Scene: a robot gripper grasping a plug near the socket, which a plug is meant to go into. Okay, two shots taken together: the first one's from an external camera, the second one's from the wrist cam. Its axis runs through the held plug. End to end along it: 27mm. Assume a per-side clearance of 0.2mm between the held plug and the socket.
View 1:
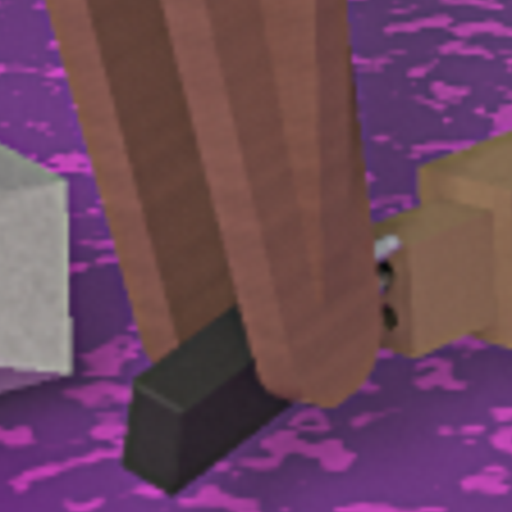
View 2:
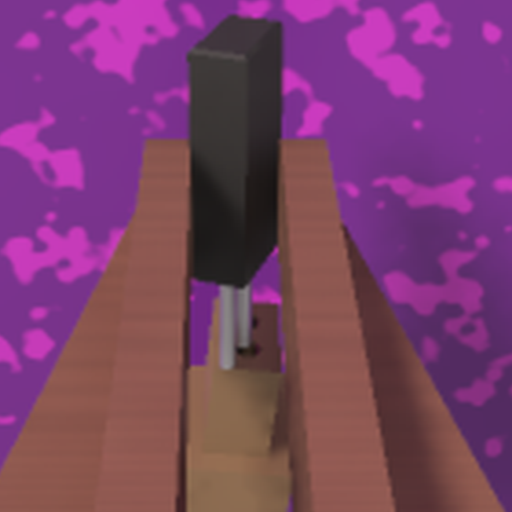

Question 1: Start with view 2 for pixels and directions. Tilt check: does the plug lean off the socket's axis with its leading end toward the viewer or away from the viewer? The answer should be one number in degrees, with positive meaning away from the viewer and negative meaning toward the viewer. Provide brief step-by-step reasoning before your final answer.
If it were straight, the plug would be seen about 51° from end-on
It's seen about 59° from end-on
Its tail end leans 59 - 51 = 8° away from the viewer, so its leading end points toward the viewer
=> -8

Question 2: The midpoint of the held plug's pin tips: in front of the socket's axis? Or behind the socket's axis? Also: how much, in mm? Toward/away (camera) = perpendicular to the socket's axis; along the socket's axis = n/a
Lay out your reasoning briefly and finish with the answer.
View 2: leading end at (235, 353), socket at (247, 334)
View 1: leading end at (388, 260), socket at (384, 295)
Let g be the gap along the axis, d the offset away from view 2's camera, and s the offset to the right in view 2
s ≈ -0.7 mm
In view 2 it looks -1.6 mm out along the axis: 0.78 g + 0.63 d = -1.6
In view 1 it looks -2.2 mm across the axis (down is positive): 0.83 d - 0.56 s = -2.2
Solving: g = 0.5 mm, d = -3.1 mm
=> 3.1 mm in front

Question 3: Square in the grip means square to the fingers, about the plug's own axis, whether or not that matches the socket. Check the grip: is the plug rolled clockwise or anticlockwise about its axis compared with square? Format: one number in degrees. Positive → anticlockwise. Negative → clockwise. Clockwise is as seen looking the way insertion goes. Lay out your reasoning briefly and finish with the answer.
Across its leading end, its midline runs from (227, 351) to (243, 354)
Square in the fingers, that would run from (226, 353) to (243, 353)
So it's rolled about 21° clockwise
=> -21

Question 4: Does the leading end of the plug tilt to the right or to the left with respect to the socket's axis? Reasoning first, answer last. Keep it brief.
Leading end at (235, 353)
20 mm back along its center line: (236, 120)
If it were straight, that would be at (264, 141)
The difference has a component of 31.7 px to the left
At about 13.62 px/mm, that's 31.7 / 13.62 = 2.3 mm
Its tail end leans asin(2.3 / 20) = 7° that way, so its leading end points to the right
=> right

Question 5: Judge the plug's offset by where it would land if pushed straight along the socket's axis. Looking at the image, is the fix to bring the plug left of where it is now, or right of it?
The fix is to bring it right.

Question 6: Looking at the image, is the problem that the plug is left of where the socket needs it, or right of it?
It's left of it.

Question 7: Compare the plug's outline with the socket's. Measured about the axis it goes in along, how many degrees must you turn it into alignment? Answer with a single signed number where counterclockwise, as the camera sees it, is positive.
+21 degrees

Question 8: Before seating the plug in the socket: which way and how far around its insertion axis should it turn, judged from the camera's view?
counterclockwise 21°

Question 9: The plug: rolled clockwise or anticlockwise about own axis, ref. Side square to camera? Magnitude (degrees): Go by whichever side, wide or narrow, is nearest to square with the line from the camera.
20 degrees clockwise
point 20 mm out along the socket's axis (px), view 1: (183, 382)
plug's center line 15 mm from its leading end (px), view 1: (260, 357)
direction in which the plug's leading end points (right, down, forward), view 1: [0.47, -0.43, 0.77]
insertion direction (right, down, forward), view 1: [0.56, -0.28, 0.78]
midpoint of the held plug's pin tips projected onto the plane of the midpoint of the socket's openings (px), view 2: (234, 357)
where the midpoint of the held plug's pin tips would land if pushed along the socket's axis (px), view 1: (393, 258)

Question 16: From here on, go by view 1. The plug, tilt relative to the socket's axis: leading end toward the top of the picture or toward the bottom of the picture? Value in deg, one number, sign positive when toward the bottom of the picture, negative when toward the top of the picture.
-11

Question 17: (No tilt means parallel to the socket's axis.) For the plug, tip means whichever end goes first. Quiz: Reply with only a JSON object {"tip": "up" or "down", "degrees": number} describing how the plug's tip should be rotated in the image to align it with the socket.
{"tip": "down", "degrees": 11}

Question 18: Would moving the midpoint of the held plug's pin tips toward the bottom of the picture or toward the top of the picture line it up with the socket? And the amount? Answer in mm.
2.2 mm down

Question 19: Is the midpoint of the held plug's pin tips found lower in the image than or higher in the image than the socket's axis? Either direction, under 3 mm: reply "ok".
ok
